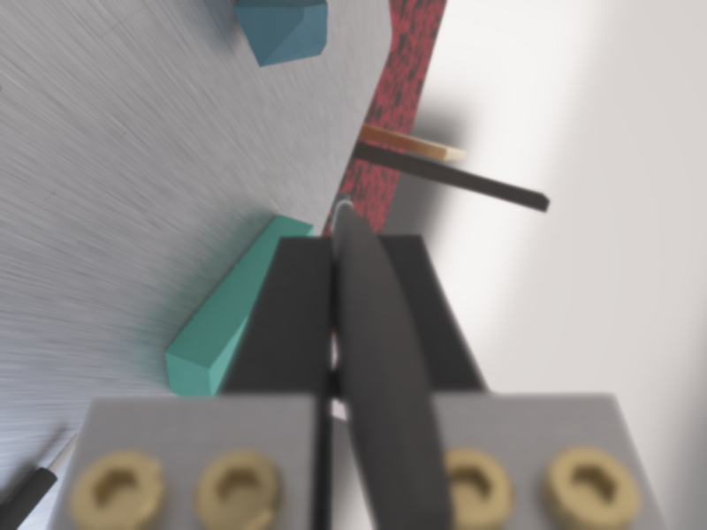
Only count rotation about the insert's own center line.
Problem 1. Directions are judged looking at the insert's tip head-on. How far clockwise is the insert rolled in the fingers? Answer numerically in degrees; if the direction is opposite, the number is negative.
-14
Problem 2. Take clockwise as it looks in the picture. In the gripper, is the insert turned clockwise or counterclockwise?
Clockwise
